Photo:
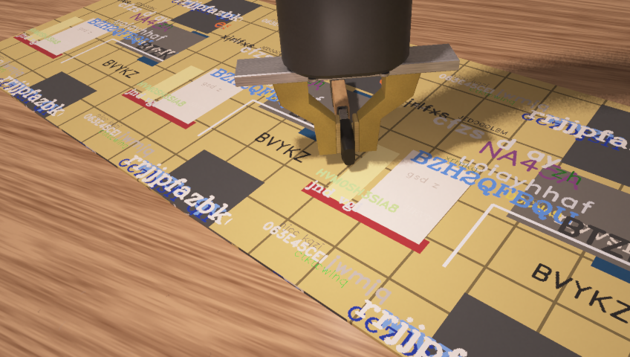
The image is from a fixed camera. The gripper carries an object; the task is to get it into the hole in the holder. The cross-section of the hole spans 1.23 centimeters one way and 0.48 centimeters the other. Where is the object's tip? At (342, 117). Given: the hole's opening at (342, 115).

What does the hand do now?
It's lined up and straight, so guide it straight in.
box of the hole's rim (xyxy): [338, 106, 347, 124]
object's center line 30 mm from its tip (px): (347, 148)
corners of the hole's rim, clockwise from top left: (338, 107), (346, 106), (347, 123), (339, 124)
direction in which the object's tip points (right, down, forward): [-0.05, -0.66, 0.75]
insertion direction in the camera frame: [-0.05, -0.66, 0.75]
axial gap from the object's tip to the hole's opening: 1.4 mm
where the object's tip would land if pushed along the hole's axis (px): (342, 116)
